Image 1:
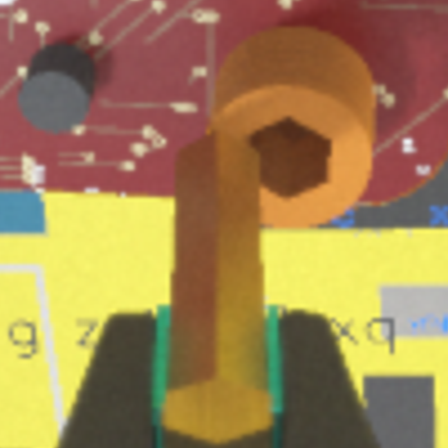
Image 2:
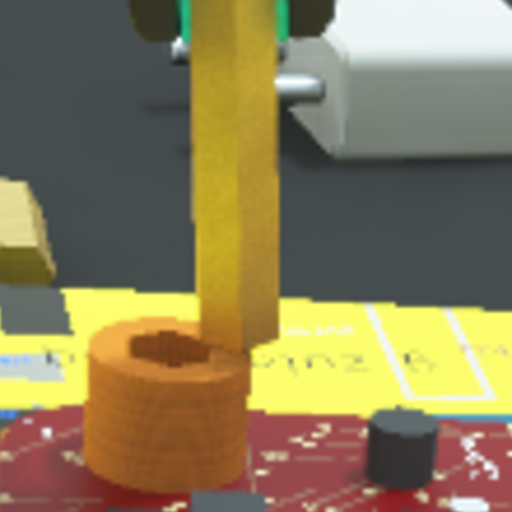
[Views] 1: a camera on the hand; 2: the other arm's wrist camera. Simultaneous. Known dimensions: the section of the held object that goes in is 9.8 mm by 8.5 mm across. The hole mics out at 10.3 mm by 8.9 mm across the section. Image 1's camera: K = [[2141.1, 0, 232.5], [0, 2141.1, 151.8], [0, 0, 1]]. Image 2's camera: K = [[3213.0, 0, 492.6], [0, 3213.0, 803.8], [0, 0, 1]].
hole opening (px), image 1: (287, 158)
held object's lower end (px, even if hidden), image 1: (217, 169)
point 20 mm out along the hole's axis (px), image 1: (273, 268)
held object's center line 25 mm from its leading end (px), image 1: (217, 286)
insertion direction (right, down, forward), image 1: [0.09, -0.53, 0.85]
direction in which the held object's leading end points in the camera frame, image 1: [-0.01, -0.43, 0.90]
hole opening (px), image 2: (170, 348)
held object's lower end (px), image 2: (238, 334)
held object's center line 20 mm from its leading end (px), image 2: (235, 162)
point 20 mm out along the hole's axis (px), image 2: (181, 168)
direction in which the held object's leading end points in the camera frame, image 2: [-0.03, 0.79, 0.61]
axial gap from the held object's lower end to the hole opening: 1.8 mm
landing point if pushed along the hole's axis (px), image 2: (237, 349)
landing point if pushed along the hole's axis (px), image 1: (219, 160)

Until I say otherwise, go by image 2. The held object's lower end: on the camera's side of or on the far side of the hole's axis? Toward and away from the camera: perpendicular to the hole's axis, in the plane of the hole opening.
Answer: far side

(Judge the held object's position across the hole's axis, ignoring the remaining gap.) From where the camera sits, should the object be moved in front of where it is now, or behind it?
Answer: in front

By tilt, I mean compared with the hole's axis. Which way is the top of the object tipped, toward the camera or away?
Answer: toward

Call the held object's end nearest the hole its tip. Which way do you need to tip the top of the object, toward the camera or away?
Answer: away

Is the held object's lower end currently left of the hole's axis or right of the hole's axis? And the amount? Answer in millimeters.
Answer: 7.1 mm right

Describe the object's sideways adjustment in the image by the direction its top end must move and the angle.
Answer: Right, 4.8°

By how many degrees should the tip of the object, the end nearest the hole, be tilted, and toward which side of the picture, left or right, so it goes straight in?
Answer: 4.8° to the left
